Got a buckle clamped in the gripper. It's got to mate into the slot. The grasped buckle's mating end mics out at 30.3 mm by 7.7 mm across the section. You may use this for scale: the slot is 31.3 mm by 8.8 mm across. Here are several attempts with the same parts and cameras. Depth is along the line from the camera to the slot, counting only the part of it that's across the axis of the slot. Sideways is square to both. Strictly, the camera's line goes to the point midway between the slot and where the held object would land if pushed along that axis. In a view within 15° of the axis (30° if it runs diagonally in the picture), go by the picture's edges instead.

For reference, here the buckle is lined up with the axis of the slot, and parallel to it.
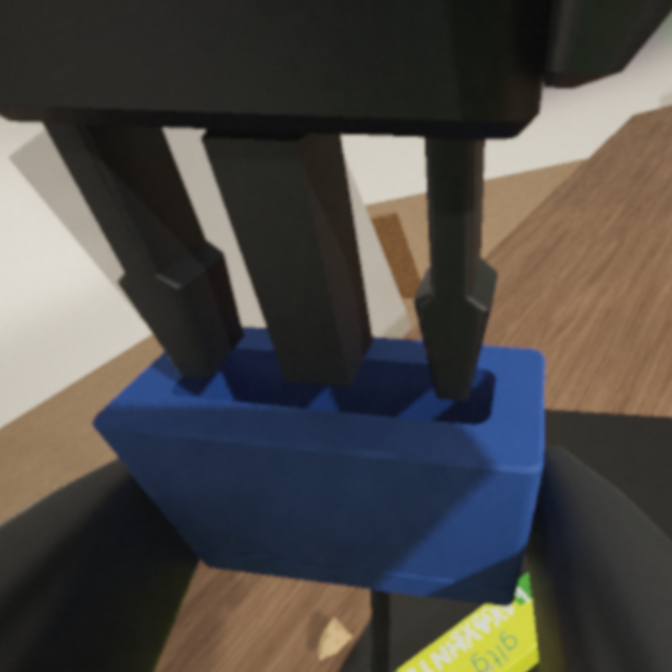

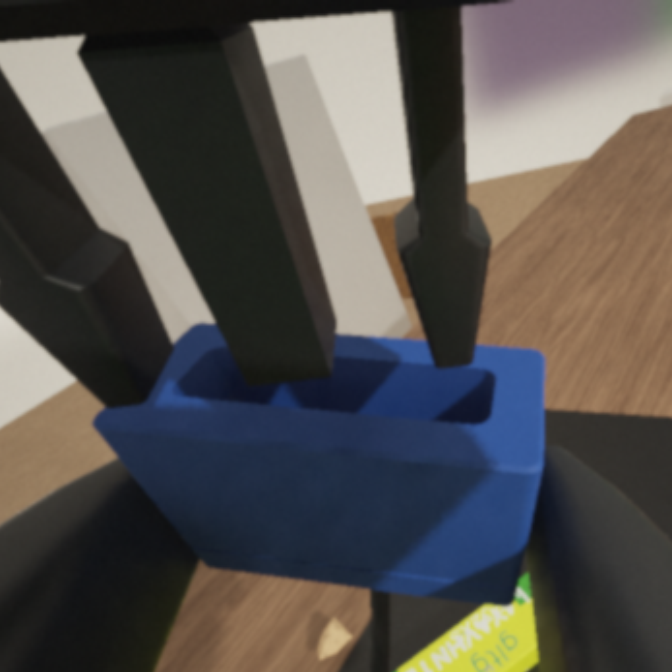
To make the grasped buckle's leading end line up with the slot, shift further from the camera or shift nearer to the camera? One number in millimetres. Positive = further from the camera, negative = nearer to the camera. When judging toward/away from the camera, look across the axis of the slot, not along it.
+5.1
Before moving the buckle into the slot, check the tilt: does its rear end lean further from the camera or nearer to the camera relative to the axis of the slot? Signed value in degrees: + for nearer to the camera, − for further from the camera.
0
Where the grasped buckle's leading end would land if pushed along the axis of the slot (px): (317, 420)

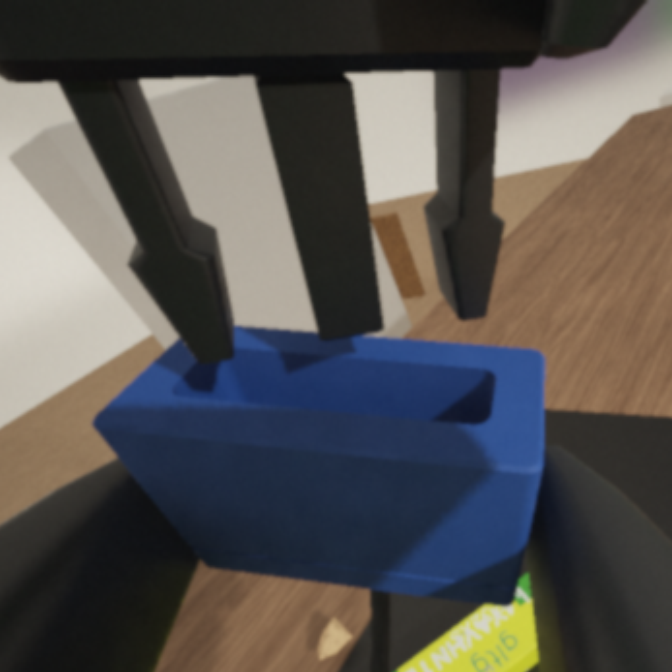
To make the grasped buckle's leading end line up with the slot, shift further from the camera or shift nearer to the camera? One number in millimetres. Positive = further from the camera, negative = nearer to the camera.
-4.2
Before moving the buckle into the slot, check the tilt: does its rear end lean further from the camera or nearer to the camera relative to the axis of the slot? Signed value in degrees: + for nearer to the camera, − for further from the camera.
0
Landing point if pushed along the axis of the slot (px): (354, 355)
